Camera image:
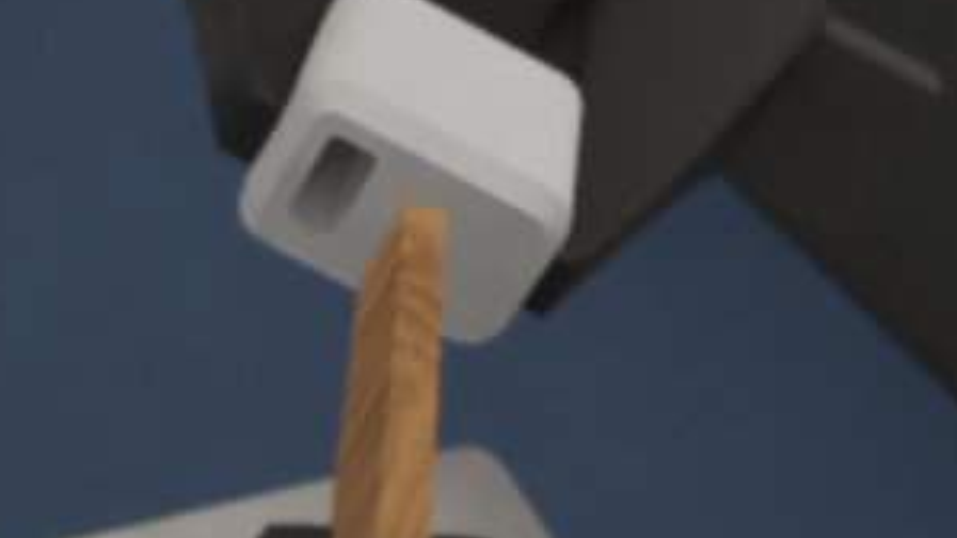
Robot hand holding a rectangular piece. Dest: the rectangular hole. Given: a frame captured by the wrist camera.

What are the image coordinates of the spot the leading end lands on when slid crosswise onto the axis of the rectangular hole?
[295, 289]
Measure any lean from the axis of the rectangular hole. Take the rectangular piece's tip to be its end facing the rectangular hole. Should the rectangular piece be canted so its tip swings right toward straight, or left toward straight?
Right
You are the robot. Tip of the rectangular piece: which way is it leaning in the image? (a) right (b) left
b
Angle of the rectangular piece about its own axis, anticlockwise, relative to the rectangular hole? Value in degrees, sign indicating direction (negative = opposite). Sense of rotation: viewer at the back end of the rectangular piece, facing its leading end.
3
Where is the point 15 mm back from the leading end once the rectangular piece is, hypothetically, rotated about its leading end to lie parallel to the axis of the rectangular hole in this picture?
[369, 381]
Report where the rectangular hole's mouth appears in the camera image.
[330, 188]
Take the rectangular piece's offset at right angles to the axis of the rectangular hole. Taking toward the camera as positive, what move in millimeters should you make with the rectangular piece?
-6.3 mm
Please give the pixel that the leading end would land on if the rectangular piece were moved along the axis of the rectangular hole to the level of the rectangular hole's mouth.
[427, 149]
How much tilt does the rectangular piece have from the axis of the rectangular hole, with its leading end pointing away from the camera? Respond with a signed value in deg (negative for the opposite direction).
-1
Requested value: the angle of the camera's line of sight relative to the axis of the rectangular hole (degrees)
34
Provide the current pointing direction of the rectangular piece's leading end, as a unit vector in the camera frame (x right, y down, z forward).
[0.02, -0.39, 0.92]
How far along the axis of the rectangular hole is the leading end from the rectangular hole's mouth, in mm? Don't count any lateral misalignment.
13.9 mm
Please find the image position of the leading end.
[402, 248]
